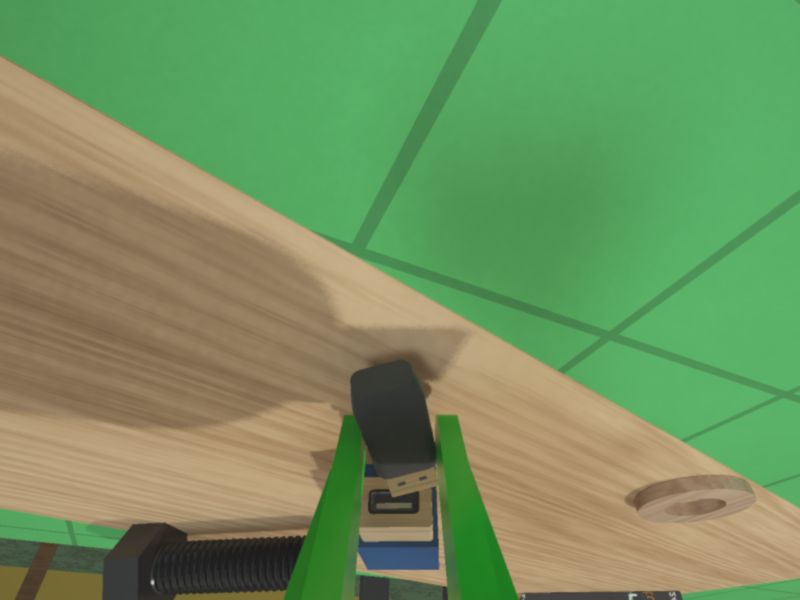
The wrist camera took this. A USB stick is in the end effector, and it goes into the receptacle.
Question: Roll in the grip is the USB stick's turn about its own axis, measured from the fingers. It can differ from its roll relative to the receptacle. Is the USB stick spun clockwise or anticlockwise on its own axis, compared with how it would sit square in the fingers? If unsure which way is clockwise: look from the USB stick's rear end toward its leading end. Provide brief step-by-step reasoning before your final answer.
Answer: Across its leading end, its midline runs from [390, 489] to [436, 477]
Square in the fingers, that would run from [390, 485] to [437, 481]
So it's rolled about 11° anticlockwise
So: Anticlockwise
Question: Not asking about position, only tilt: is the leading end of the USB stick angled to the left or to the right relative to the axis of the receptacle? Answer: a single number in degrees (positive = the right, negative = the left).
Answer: 4
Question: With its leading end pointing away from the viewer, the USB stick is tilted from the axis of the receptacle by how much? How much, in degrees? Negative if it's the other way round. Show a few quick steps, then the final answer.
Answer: Leading end at [413, 483]
30 mm back along its center line: [393, 416]
If it were straight, that would be at [407, 431]
The difference has a component of 18.2 px away from the viewer
At about 4.48 px/mm, that's 18.2 / 4.48 = 4.1 mm
Its rear end leans asin(4.1 / 30) = 8° that way, so its leading end points toward the viewer
So: -8
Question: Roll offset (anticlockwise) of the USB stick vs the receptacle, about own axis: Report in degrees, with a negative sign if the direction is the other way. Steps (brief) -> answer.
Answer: Across its leading end, its midline runs from [390, 489] to [436, 477]
Matched to the receptacle, that would run from [390, 484] to [437, 482]
So it's rolled about 12° anticlockwise
So: 12
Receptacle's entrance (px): [393, 501]
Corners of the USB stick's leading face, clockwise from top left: [389, 481], [434, 469], [439, 485], [392, 497]
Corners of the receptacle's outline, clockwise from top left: [371, 492], [416, 491], [416, 510], [370, 511]
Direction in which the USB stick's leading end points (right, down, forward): [0.16, 0.73, 0.66]
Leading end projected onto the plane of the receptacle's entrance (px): [415, 500]
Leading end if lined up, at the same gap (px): [389, 484]
